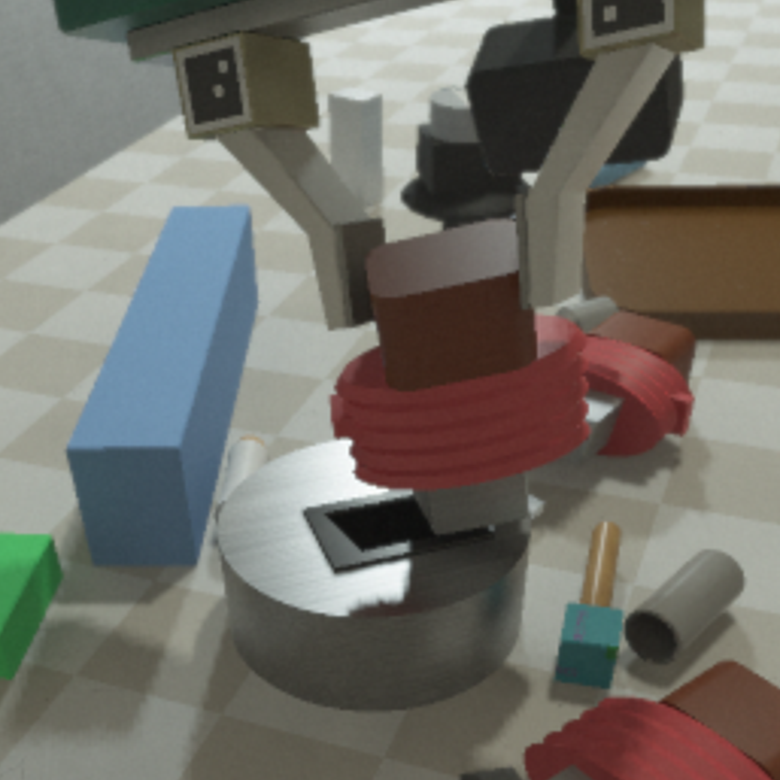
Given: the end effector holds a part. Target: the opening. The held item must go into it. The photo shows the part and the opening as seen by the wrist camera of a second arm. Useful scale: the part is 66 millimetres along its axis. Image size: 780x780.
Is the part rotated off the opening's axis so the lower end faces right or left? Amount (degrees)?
9° right

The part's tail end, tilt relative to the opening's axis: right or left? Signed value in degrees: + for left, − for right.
9

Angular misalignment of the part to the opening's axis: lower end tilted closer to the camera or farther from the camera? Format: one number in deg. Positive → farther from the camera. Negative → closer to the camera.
4

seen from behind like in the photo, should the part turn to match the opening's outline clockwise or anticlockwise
anticlockwise

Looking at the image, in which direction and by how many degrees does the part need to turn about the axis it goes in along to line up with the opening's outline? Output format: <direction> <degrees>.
counterclockwise 15

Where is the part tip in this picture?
[476, 507]

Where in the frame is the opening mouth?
[396, 520]

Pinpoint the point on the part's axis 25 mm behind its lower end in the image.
[466, 423]

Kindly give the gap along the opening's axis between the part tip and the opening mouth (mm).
4.3

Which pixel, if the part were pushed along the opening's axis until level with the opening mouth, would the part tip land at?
[475, 521]

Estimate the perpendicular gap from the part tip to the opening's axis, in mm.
20.4

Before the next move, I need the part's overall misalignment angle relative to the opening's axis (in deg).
10
